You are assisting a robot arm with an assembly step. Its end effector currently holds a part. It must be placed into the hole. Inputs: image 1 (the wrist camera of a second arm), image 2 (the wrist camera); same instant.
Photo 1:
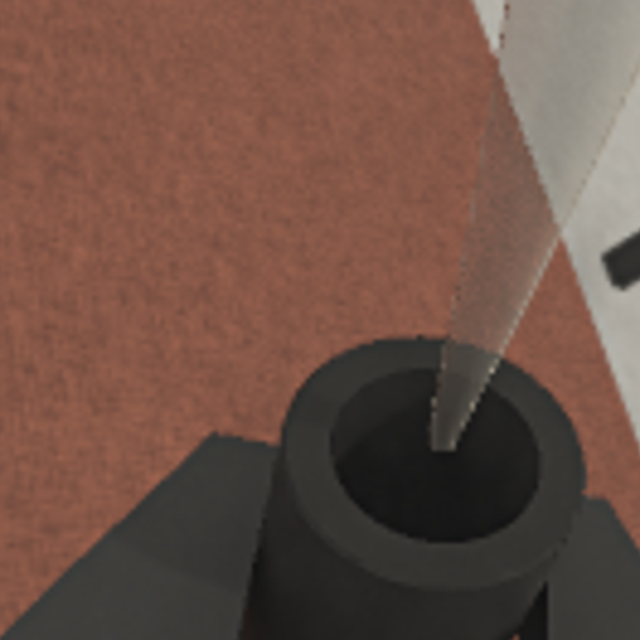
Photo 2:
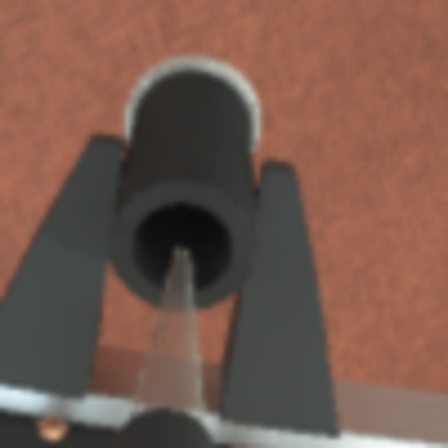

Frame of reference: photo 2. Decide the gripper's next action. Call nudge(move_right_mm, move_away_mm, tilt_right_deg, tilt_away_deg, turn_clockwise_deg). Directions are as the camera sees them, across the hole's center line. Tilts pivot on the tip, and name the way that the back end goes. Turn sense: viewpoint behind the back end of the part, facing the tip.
nudge(0.0, 0.0, 0, 0, 0)
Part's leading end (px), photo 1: (440, 440)
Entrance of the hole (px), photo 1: (436, 452)
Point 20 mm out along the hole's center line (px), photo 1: (493, 289)
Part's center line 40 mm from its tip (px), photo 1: (573, 42)
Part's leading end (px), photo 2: (181, 253)
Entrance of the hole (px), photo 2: (182, 248)
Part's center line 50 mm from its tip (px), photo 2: (166, 433)
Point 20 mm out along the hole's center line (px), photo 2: (177, 310)
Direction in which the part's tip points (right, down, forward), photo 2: [0.10, -0.37, 0.92]
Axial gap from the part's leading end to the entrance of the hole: 1.7 mm
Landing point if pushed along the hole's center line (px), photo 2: (182, 248)
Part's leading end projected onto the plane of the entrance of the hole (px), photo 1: (436, 452)
